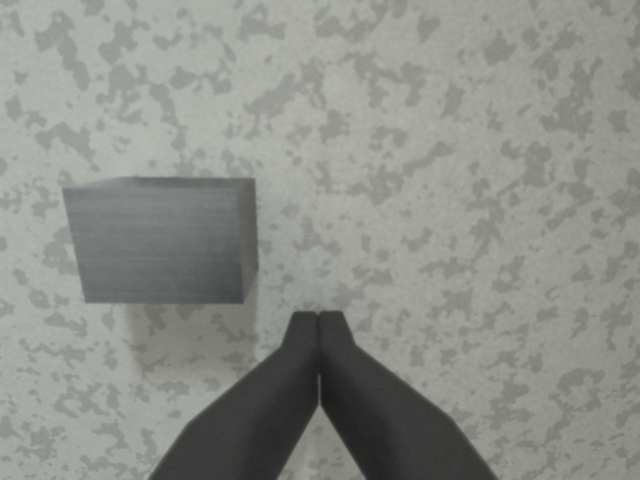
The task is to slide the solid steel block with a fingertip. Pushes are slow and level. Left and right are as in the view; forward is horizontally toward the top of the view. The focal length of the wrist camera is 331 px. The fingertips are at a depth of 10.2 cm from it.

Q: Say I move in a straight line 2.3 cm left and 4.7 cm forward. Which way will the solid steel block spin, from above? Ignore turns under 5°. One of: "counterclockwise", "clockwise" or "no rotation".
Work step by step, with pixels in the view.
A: The push goes from (318, 341) to (233, 188).
In the view, it goes mostly up.
The center of mass is at (177, 235). Projected to the push's height, it's at (186, 229).
The push's line passes right of the center of mass.
Pushing up, right of the center of mass, turns it counterclockwise.
Answer: counterclockwise
